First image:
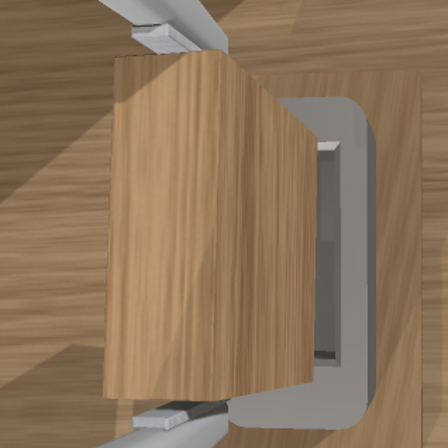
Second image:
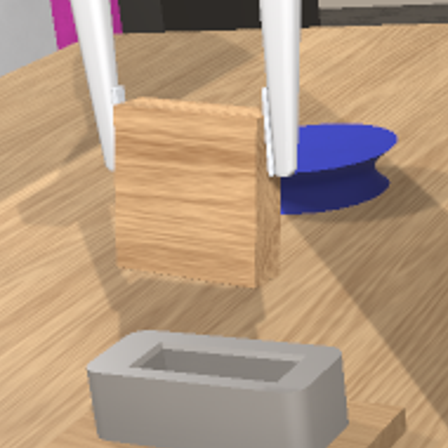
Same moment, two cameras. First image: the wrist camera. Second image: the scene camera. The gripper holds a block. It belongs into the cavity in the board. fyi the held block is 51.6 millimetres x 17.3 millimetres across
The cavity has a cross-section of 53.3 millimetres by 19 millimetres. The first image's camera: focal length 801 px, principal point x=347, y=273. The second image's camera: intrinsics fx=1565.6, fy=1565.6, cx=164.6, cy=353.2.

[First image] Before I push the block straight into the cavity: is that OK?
Not yet. Tilt the block's tail end 6 degrees right and 5 degrees down in the image, pivoting on its leading end. Shift the block 1.8 mm left and 1.7 mm up in the image. Then slide it straight in.
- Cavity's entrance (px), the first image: x=296, y=254
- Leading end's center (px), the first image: x=276, y=258
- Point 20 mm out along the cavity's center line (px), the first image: x=280, y=252
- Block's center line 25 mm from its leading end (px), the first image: x=233, y=245
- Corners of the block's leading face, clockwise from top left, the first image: x=241, y=140, x=317, y=137, x=313, y=381, x=235, y=379
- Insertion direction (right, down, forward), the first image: [0.12, 0.00, 0.99]
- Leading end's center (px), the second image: x=197, y=271
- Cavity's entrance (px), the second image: x=216, y=361
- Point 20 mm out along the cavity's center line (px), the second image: x=208, y=306
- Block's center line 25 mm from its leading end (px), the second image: x=196, y=196
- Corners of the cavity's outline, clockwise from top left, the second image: x=134, y=365, x=162, y=344, x=299, y=357, x=274, y=380
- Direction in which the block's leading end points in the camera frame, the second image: [0.01, 0.95, 0.33]
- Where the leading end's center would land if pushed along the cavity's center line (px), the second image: x=209, y=363
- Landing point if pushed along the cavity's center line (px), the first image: x=303, y=260
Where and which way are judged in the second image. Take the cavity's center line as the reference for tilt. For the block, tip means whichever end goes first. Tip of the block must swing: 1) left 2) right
2
